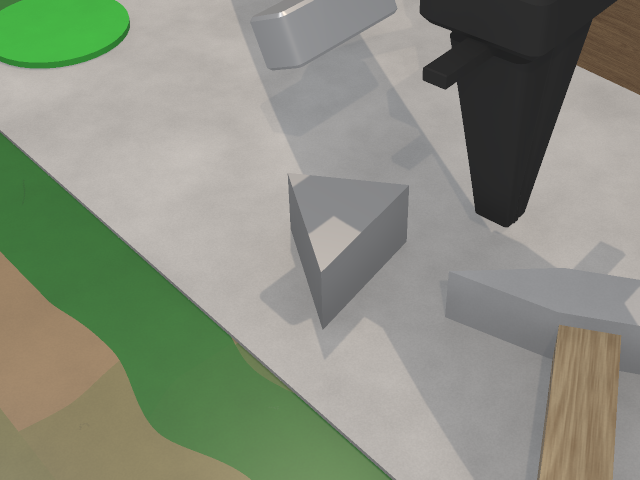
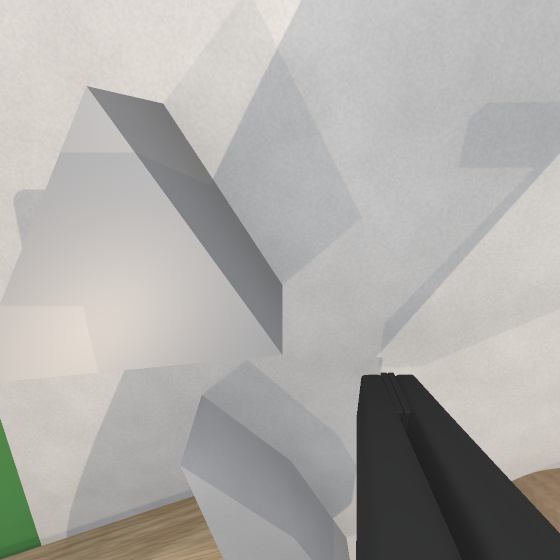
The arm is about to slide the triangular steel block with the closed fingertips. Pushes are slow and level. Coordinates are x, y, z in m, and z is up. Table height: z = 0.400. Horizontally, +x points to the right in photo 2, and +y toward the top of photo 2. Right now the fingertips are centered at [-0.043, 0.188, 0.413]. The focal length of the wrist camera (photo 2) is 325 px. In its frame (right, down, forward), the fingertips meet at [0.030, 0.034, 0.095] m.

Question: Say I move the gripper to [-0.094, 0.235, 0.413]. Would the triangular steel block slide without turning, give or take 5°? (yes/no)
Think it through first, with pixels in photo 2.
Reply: The push goes from [383, 394] to [191, 236].
In photo 2, it goes mostly left.
The center of mass is at [145, 265]. Projected to the push's height, it's at [150, 259].
The push's line passes above the center of mass.
Pushing left, above the center of mass, turns it counterclockwise.
Answer: no

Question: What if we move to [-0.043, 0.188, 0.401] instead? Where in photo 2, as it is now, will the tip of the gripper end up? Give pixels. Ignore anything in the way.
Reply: [372, 367]

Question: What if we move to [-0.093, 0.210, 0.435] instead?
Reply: [180, 392]

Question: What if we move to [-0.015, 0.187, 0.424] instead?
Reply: [501, 427]
